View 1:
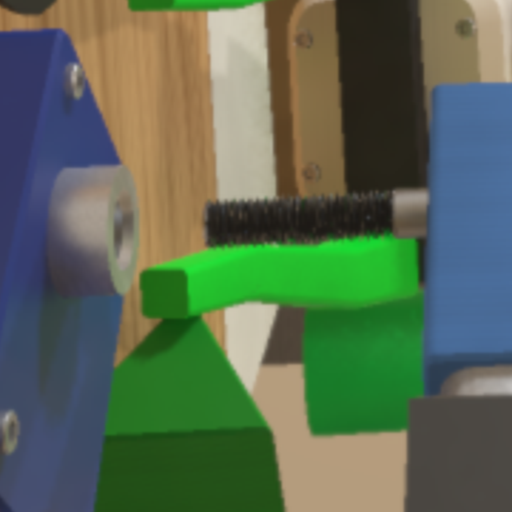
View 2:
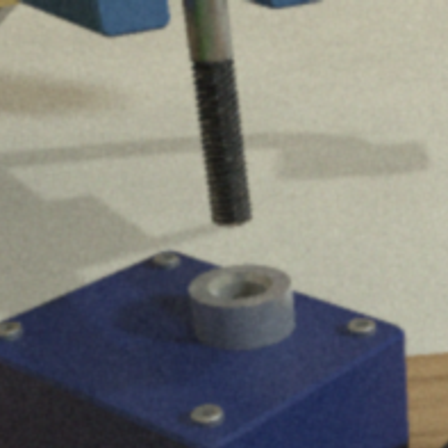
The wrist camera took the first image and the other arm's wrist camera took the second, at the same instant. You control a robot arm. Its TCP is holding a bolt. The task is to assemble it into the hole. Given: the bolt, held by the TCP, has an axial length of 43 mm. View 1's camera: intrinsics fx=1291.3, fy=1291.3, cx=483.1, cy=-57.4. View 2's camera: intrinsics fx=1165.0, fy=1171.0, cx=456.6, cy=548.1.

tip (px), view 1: (207, 224)
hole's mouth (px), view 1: (124, 229)
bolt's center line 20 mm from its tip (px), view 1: (375, 215)
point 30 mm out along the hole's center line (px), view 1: (375, 216)
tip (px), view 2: (232, 219)
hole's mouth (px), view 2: (240, 285)
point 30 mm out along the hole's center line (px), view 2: (213, 74)
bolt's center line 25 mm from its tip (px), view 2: (208, 34)
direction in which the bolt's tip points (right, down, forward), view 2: [0.01, 0.80, 0.60]
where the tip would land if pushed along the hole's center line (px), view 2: (240, 284)
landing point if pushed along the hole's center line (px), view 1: (123, 229)
